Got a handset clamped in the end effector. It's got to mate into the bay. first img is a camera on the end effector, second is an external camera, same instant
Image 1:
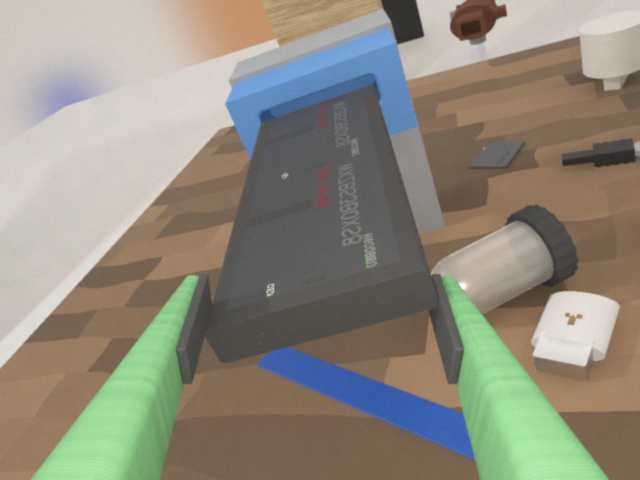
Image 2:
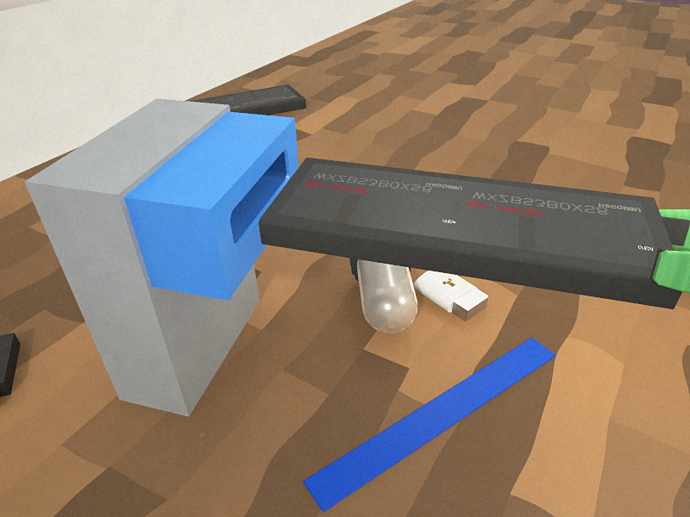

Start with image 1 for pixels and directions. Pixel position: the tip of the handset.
[319, 115]
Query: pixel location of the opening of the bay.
[319, 108]
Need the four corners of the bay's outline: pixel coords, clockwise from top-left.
[257, 114], [373, 73], [382, 102], [268, 141]
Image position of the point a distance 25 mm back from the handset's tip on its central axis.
[319, 137]
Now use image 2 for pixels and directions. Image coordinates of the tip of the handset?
[286, 197]
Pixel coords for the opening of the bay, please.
[263, 194]
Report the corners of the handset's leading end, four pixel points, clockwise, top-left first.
[307, 156], [308, 178], [261, 245], [258, 220]
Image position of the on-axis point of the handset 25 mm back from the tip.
[350, 205]
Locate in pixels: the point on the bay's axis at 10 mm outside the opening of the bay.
[288, 197]
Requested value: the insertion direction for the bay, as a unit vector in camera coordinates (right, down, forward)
[-0.96, -0.15, 0.23]
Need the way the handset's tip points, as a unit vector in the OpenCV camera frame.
[-0.96, -0.15, 0.23]
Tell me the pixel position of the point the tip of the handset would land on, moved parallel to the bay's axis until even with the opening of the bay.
[263, 194]
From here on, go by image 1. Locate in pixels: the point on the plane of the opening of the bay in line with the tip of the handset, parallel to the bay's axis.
[319, 108]
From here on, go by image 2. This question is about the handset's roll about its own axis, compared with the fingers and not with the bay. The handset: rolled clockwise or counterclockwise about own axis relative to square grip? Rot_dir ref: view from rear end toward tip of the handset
counterclockwise
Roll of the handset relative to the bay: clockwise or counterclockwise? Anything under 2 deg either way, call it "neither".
neither
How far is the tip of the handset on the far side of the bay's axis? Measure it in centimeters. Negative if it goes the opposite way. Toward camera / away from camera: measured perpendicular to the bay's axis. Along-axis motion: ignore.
0.0
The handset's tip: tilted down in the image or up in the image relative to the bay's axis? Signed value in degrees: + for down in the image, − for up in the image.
0
